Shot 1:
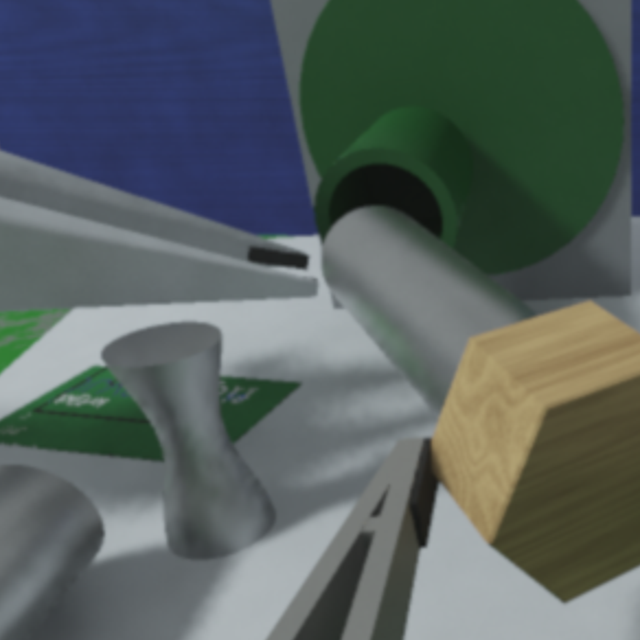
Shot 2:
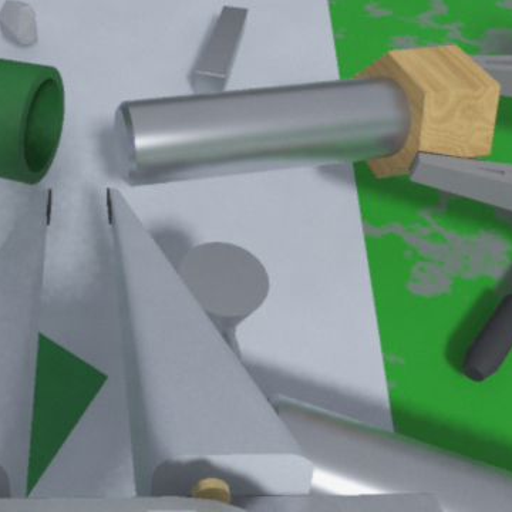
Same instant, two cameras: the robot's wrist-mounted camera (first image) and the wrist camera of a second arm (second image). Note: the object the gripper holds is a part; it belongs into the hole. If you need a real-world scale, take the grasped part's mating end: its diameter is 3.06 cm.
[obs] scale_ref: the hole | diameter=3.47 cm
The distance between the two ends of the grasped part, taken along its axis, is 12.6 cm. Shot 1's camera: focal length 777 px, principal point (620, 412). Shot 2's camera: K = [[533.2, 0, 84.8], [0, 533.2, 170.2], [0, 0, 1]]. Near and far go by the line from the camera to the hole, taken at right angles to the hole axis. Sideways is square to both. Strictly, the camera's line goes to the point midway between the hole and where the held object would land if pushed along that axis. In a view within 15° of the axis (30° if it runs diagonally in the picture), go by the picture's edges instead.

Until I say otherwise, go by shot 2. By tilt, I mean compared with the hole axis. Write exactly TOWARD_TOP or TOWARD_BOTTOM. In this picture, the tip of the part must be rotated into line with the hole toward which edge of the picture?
TOWARD_TOP

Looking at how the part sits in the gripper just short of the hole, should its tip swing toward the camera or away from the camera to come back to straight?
Its tip should swing 22.5° away from the camera.

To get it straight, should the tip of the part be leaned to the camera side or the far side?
Lean it 22.5° to the far side.

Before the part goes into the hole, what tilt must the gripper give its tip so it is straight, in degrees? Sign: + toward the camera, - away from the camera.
-22.5°

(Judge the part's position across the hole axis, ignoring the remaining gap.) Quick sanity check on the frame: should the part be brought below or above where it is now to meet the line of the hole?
Above

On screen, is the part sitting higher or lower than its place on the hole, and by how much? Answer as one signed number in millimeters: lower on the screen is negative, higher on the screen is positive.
-1 mm

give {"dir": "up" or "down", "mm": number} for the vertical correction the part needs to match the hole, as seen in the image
{"dir": "up", "mm": 1}

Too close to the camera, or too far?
Too far.

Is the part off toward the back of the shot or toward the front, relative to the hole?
Toward the back
